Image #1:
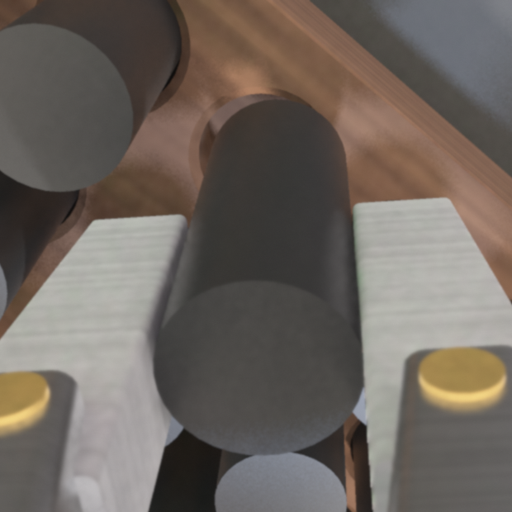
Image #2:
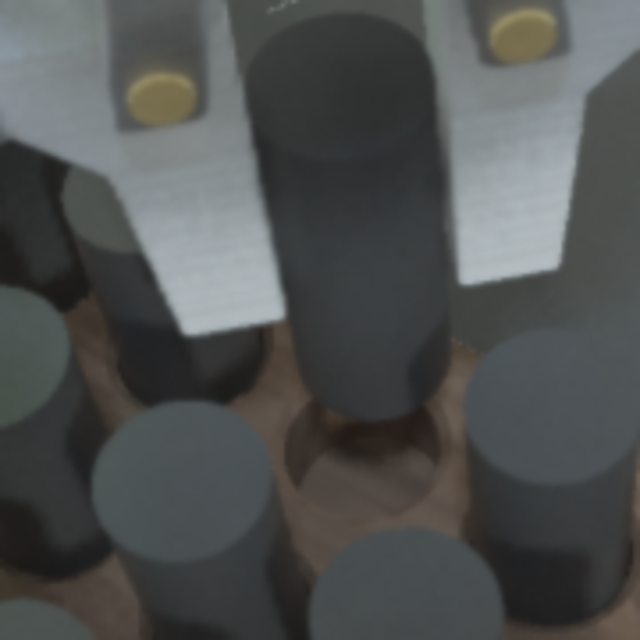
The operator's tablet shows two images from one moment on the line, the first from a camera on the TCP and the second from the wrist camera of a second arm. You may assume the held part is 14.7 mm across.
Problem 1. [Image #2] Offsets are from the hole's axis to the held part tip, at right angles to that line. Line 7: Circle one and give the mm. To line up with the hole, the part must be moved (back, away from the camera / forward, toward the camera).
Forward, toward the camera, 3.2 mm
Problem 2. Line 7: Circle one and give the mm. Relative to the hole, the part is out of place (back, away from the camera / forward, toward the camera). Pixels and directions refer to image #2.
Back, away from the camera, 3.2 mm
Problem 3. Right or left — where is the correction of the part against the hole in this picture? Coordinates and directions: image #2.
Left
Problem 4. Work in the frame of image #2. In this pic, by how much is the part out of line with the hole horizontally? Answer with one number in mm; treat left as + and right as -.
-2.6 mm
